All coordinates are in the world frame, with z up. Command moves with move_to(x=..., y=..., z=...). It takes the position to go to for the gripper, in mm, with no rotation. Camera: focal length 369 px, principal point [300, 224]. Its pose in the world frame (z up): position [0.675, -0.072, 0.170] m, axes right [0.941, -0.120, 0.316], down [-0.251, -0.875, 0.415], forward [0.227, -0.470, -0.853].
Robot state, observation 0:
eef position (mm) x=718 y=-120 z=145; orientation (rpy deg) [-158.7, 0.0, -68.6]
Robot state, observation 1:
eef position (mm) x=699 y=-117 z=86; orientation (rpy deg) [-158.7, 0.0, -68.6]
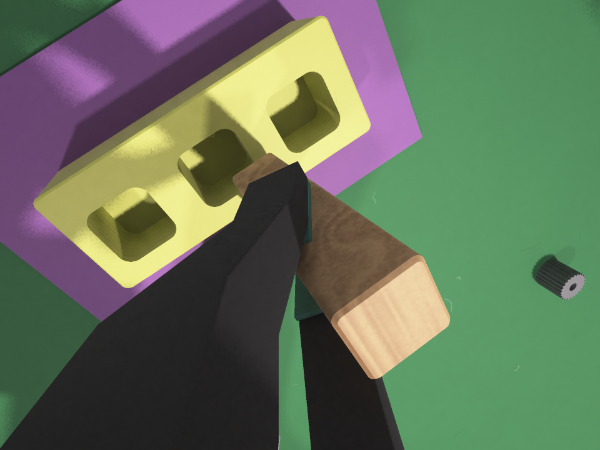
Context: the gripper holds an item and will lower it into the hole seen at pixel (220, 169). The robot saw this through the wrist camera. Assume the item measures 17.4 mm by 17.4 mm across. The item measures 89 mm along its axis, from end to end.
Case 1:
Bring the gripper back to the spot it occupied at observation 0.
move_to(x=718, y=-120, z=145)

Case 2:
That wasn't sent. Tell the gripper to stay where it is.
move_to(x=699, y=-117, z=86)

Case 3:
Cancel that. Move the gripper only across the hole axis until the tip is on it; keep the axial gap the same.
move_to(x=685, y=-111, z=86)
